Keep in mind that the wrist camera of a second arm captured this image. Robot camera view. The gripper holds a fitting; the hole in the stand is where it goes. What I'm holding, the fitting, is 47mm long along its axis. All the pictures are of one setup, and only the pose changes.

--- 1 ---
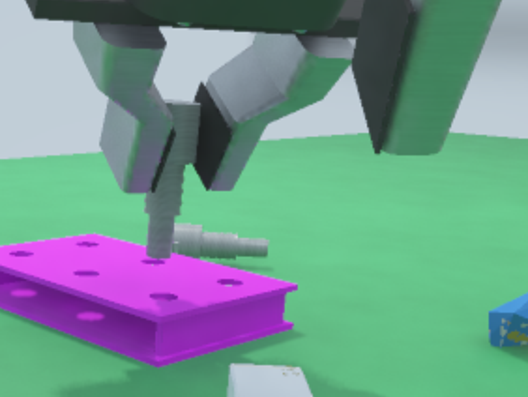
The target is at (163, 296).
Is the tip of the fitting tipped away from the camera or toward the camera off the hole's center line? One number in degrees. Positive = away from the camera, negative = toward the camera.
+1
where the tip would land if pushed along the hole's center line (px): (156, 293)
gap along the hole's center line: 12.1 mm

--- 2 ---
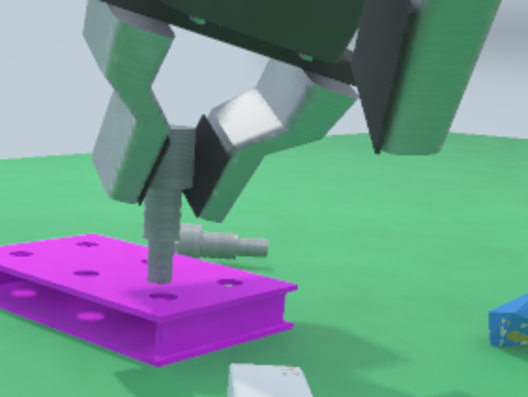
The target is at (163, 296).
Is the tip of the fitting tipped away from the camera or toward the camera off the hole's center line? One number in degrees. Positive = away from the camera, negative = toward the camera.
0
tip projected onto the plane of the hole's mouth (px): (158, 296)
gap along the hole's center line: 5.0 mm

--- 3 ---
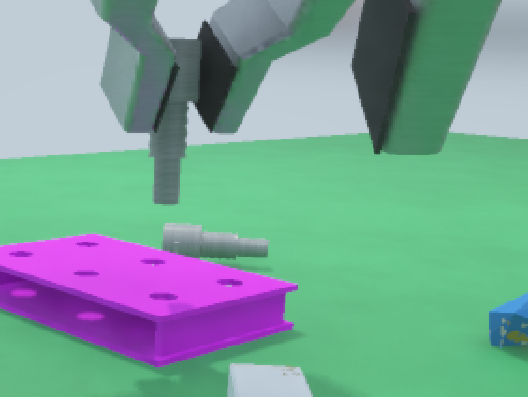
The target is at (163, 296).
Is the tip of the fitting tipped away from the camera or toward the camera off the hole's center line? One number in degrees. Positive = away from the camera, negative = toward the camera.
-2
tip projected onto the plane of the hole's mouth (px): (161, 294)
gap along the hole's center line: 29.0 mm

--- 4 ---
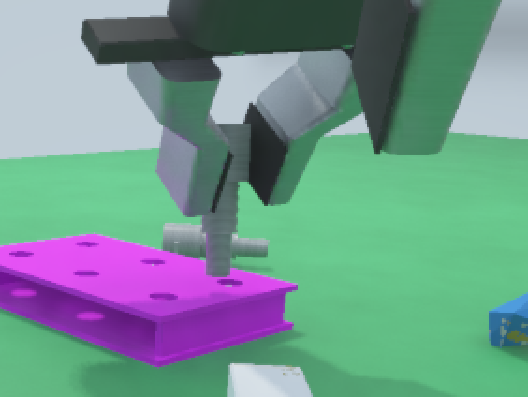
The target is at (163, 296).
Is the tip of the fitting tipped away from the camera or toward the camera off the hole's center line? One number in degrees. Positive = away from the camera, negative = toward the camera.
-5
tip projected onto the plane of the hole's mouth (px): (216, 292)
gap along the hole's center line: 5.9 mm

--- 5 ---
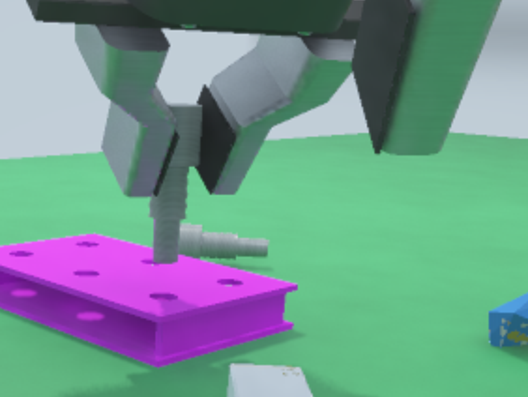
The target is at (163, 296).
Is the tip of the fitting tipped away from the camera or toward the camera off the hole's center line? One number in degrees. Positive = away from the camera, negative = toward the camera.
0
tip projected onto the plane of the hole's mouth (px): (163, 296)
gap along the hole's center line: 11.4 mm

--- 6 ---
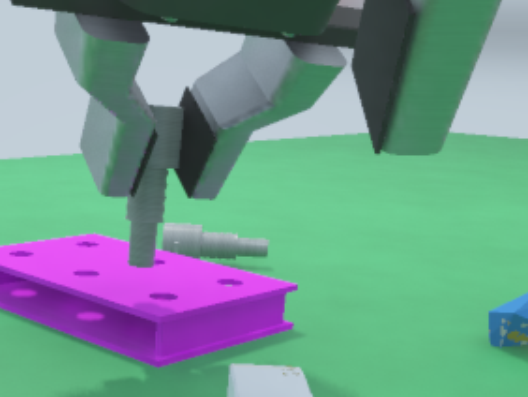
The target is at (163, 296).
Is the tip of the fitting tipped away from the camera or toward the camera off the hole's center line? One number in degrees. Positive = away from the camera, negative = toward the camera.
-2
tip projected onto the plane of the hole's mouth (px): (139, 300)
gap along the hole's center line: 11.3 mm

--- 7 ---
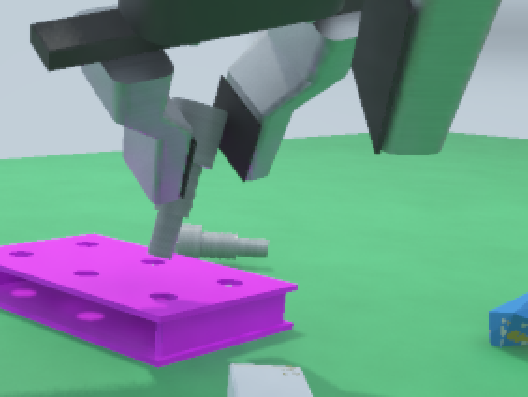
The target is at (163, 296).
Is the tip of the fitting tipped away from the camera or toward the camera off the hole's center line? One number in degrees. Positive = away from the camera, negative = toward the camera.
-8
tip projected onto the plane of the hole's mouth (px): (157, 295)
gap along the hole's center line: 12.6 mm

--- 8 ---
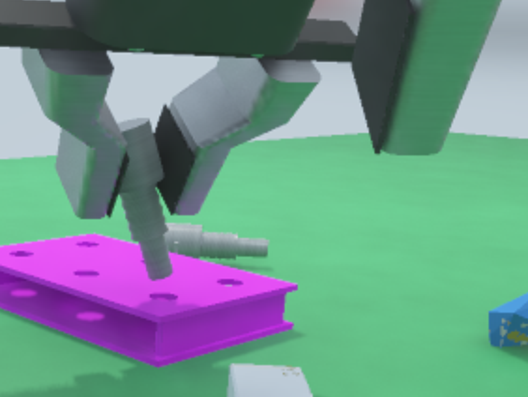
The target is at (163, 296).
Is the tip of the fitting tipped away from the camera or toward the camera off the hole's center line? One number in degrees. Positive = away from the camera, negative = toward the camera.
+6
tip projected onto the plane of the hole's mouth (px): (160, 297)
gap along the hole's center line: 7.1 mm
